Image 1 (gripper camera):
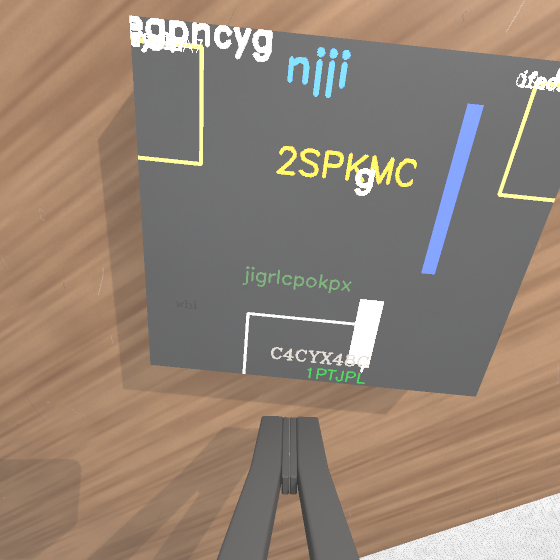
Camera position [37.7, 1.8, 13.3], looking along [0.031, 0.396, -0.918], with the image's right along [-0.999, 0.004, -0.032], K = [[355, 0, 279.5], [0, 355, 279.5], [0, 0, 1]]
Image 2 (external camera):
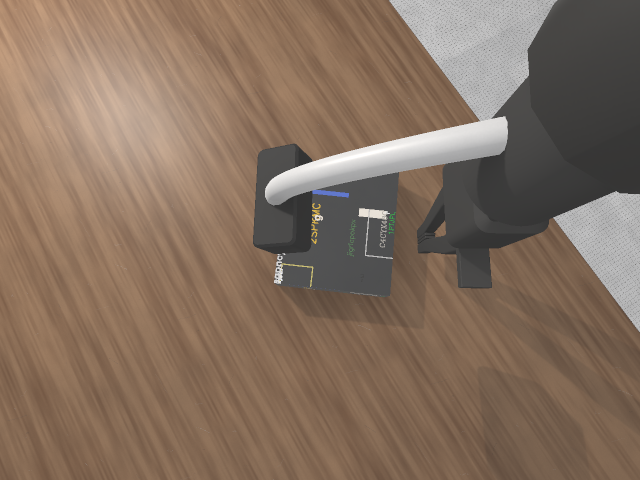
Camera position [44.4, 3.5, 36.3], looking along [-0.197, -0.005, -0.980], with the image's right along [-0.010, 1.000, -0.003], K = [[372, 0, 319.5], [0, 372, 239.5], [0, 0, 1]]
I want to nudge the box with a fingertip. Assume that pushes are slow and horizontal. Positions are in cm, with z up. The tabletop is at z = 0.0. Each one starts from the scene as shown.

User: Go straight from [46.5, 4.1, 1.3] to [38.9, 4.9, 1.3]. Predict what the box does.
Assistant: It slides along with almost no turn.

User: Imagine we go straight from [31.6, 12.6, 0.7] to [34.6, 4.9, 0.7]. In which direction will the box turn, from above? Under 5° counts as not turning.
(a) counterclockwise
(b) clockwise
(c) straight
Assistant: a

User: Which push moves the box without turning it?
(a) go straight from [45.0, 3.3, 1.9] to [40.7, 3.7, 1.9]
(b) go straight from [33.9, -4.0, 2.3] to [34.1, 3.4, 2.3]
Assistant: (a)

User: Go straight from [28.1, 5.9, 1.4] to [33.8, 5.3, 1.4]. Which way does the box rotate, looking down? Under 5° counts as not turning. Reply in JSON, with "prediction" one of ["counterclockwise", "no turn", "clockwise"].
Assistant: {"prediction": "no turn"}
